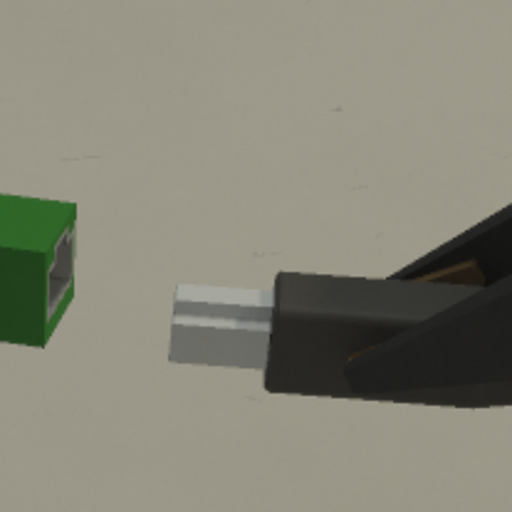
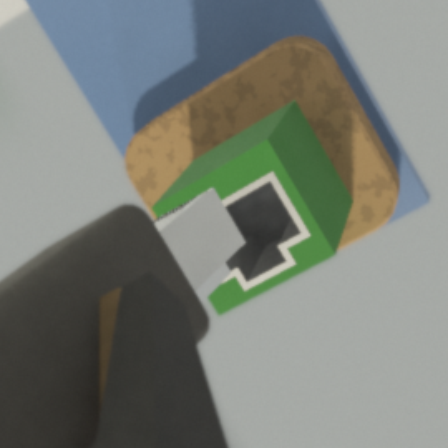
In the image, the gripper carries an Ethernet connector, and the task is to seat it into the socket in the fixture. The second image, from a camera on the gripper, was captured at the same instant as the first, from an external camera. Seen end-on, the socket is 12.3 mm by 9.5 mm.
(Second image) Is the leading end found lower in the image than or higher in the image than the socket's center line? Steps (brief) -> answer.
Leading end at (187, 236), socket at (242, 231)
Gap along the axis ≈ 18.1 mm
Pushed straight in, it lands at (219, 192)
Its miss has a component of 37.0 px toward the top of the picture
Scale that way ≈ 8.06 px/mm
Offset = 37.0 / 8.06 = 4.6 mm
=> higher

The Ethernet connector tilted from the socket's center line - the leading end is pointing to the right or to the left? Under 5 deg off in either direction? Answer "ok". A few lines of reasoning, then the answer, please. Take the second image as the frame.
Leading end at (187, 236)
30 mm back along its center line: (48, 357)
If it were straight, that would be at (110, 342)
The difference has a component of 65.6 px to the left
At about 11.32 px/mm, that's 65.6 / 11.32 = 5.8 mm
Its rear end leans asin(5.8 / 30) = 11° that way, so its leading end points to the right
=> right

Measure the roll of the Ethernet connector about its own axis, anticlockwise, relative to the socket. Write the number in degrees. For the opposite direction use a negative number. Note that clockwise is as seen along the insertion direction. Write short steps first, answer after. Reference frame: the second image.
Across its leading end, its midline runs from (166, 201) to (208, 272)
Matched to the socket, that would run from (166, 201) to (208, 272)
So it's rolled about 0°
=> 0

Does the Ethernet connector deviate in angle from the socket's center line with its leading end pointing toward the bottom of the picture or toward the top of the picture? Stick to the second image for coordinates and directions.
up
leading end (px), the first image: (171, 323)
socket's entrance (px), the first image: (60, 275)
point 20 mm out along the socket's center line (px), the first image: (186, 293)
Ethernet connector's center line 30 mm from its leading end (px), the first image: (368, 339)
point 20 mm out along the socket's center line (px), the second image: (209, 286)
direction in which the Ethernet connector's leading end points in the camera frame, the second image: [0.45, -0.44, 0.78]
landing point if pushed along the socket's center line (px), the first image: (59, 307)

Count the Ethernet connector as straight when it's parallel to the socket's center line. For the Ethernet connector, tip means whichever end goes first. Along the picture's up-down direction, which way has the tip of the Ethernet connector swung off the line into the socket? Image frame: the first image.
Downward

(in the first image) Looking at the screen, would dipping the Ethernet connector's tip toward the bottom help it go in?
No
